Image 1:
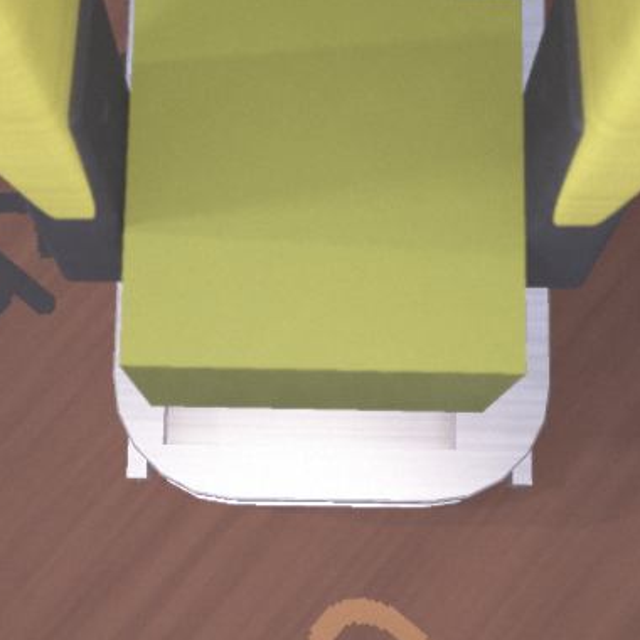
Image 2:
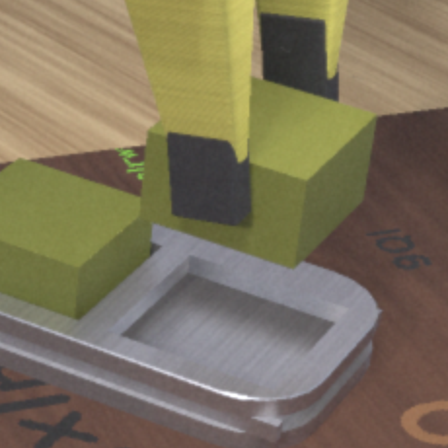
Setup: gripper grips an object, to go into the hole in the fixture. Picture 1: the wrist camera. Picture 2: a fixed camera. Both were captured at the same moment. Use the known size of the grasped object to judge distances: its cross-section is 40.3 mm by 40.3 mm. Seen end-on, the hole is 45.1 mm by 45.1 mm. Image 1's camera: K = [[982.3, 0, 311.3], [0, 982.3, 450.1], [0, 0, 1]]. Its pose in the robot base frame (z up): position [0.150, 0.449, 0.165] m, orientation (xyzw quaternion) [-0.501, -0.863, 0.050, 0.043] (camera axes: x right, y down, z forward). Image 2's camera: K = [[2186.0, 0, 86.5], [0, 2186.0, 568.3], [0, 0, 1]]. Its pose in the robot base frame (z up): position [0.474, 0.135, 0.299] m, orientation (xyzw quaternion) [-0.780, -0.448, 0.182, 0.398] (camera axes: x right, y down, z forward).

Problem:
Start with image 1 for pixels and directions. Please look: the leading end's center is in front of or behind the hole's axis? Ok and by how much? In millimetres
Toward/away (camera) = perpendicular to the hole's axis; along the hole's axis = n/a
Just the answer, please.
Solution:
2.0 mm in front
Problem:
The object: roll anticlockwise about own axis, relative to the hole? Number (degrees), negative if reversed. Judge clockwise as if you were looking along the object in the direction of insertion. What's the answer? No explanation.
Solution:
0
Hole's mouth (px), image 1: [312, 304]
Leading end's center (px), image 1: [319, 250]
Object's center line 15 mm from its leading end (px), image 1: [323, 204]
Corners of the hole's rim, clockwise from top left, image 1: [172, 163], [455, 170], [456, 449], [162, 444]
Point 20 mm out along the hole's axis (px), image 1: [315, 263]
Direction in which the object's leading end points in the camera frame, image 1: [-0.02, 0.13, 0.99]
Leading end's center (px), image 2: [252, 209]
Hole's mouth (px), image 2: [229, 319]
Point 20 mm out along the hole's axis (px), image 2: [239, 249]
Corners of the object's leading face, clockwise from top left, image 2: [138, 218], [214, 153], [363, 200], [293, 269]
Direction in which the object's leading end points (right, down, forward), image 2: [-0.07, 0.78, 0.62]
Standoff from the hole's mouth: 31.5 mm
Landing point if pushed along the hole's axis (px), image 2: [237, 321]
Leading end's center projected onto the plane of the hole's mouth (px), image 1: [313, 316]
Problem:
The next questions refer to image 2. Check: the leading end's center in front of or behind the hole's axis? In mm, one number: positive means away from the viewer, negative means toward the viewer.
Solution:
-0.6
